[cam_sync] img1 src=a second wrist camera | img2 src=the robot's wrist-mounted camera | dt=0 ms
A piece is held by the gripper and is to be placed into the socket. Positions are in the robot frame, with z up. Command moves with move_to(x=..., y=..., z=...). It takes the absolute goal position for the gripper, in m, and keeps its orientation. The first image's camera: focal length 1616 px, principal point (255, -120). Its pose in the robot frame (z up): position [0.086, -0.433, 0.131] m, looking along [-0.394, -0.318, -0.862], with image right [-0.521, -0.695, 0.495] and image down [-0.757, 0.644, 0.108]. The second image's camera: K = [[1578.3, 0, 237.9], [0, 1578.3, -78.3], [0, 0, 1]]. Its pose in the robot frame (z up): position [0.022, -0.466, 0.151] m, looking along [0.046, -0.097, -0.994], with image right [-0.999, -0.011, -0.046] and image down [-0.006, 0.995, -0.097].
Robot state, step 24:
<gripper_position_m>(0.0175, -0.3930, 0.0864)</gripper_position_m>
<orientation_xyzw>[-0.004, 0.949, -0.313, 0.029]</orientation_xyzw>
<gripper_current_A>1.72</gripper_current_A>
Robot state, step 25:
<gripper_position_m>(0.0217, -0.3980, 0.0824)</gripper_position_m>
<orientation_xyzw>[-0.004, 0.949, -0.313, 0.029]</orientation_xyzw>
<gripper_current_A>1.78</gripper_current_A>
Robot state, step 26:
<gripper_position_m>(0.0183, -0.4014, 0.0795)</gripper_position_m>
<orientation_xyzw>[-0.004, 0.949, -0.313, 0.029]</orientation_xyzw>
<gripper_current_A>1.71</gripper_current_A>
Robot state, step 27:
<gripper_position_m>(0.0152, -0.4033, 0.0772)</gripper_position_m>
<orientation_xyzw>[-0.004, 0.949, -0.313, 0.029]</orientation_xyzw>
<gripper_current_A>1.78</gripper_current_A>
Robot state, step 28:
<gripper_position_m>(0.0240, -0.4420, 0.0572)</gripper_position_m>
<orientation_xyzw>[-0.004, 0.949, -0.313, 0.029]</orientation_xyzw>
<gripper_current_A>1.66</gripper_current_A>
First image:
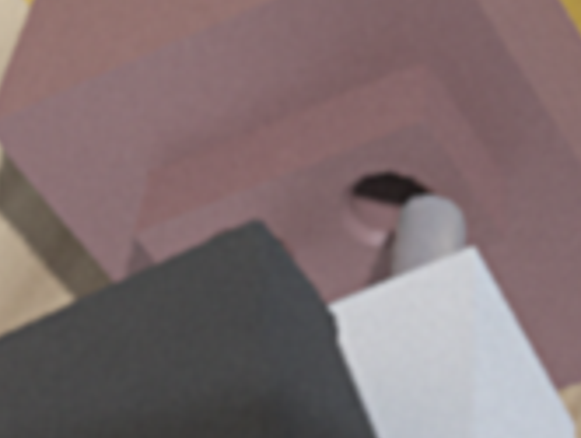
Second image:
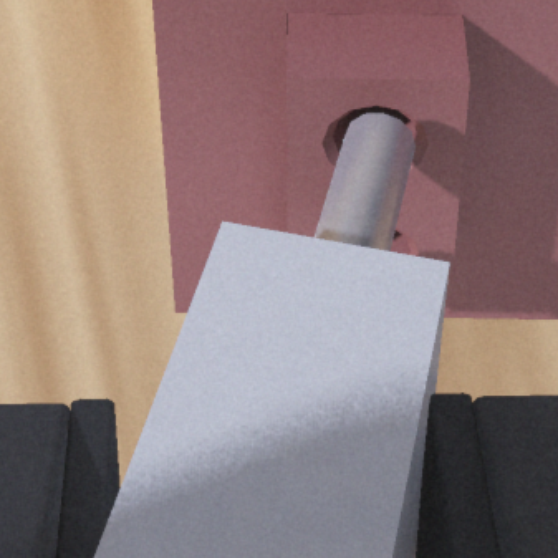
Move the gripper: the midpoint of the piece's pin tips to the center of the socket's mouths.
move_to(x=0.0240, y=-0.4420, z=0.0522)
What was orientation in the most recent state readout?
[-0.004, 0.949, -0.313, 0.029]
